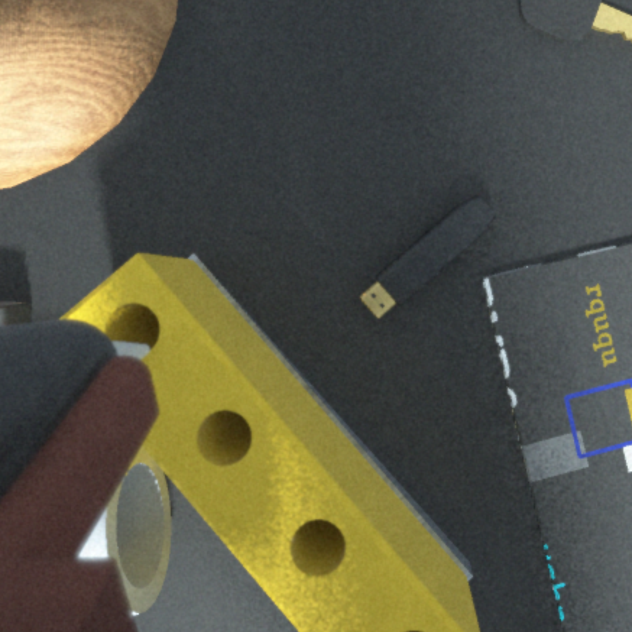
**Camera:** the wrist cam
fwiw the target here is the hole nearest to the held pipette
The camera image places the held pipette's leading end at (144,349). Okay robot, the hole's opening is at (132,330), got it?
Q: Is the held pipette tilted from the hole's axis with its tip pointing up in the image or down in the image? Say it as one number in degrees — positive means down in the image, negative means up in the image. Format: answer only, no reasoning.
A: -1

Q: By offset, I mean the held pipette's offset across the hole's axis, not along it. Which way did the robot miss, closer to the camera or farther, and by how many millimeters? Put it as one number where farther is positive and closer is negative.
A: -1.9 mm

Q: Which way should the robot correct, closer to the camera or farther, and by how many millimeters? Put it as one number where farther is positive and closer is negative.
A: +1.9 mm

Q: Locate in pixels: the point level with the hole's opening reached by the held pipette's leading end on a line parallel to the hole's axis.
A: (144,349)

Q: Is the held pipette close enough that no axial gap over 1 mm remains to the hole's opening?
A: Yes

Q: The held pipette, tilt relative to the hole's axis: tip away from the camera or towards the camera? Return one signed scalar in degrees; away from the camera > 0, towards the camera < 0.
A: +2

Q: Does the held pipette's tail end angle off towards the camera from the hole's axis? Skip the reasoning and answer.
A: Yes

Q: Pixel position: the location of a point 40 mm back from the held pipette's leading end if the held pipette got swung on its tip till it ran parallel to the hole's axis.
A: (31,378)

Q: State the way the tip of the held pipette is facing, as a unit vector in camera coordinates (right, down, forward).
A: [-0.07, 0.08, 0.99]

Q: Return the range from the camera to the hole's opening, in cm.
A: 14.4 cm
